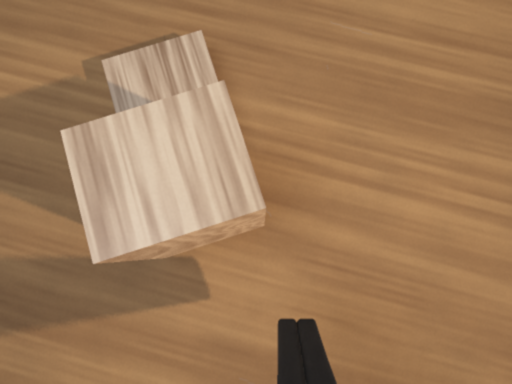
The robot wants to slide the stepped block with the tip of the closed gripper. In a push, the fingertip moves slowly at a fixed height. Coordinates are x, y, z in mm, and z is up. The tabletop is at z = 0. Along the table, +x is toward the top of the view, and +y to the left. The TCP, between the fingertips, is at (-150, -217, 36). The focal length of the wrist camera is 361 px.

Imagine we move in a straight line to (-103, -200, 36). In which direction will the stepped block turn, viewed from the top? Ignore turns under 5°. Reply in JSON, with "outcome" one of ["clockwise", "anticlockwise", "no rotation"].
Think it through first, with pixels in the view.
The push goes from (295, 336) to (240, 179).
In the view, it goes mostly up.
The center of mass is at (183, 166). Projected to the push's height, it's at (176, 159).
The push's line passes right of the center of mass.
Pushing up, right of the center of mass, turns it counterclockwise.
Answer: {"outcome": "anticlockwise"}

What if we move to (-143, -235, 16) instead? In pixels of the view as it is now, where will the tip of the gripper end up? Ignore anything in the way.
(343, 300)

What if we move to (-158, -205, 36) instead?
(256, 365)

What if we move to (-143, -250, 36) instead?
(407, 312)
